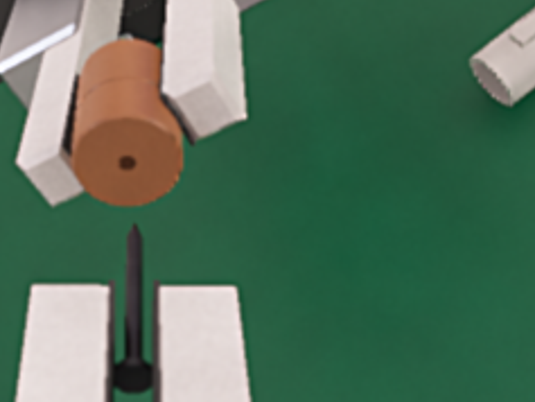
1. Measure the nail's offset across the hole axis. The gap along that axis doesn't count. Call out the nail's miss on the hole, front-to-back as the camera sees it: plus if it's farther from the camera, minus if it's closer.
-1 mm

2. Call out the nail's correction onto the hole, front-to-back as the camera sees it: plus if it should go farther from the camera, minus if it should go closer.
+1 mm

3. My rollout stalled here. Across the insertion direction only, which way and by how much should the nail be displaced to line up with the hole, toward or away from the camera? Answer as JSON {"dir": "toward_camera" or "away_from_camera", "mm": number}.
{"dir": "away_from_camera", "mm": 1}

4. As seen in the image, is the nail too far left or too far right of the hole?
Too far right
